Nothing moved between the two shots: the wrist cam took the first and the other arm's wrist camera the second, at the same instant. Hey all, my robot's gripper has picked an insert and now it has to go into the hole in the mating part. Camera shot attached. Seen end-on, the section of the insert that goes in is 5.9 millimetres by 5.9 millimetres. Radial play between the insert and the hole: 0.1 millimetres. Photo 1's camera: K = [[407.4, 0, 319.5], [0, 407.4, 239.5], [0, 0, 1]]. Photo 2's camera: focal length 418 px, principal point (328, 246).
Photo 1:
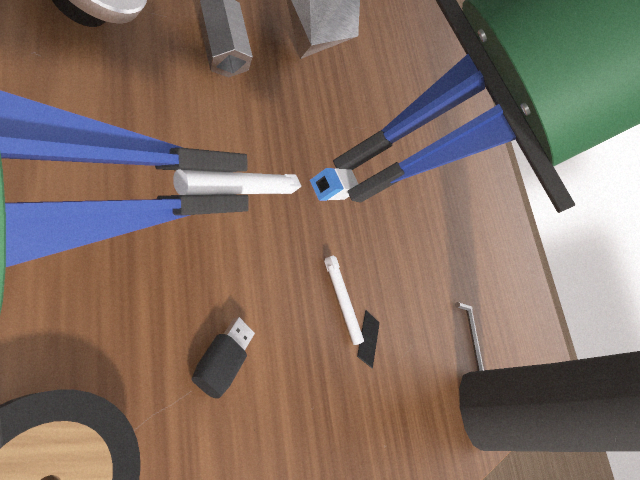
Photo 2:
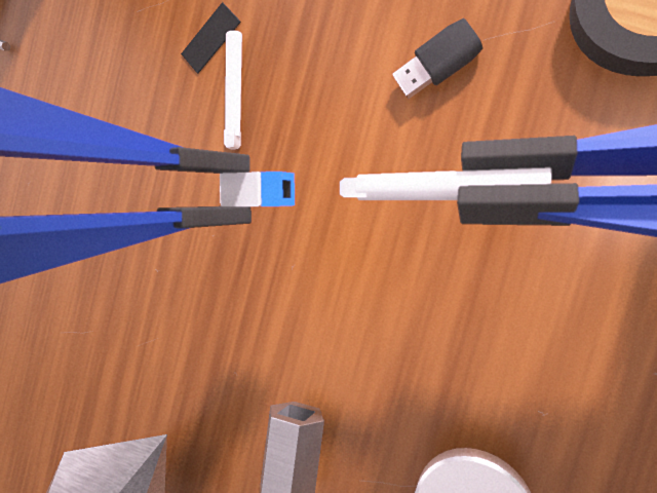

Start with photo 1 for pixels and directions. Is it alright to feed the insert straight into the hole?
Yes. It's lined up and straight, so push it straight in.
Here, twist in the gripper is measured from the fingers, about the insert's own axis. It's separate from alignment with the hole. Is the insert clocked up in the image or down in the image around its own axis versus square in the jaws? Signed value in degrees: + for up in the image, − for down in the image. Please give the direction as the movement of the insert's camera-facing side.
29
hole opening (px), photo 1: (322, 184)
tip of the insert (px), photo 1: (296, 184)
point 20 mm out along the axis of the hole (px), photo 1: (296, 184)
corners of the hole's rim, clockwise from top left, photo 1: (315, 182), (324, 175), (330, 186), (320, 193)
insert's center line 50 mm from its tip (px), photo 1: (202, 182)
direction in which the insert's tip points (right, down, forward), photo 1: [0.57, -0.10, 0.81]
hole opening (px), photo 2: (286, 189)
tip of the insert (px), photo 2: (342, 188)
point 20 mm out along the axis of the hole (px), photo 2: (342, 188)
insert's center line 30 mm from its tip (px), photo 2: (438, 186)
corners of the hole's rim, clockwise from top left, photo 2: (282, 179), (290, 180), (291, 198), (282, 198)
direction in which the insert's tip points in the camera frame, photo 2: [-0.92, -0.04, 0.39]
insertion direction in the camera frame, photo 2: [-0.93, -0.04, 0.38]
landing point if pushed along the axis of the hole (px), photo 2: (286, 189)
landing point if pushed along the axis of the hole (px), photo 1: (322, 184)
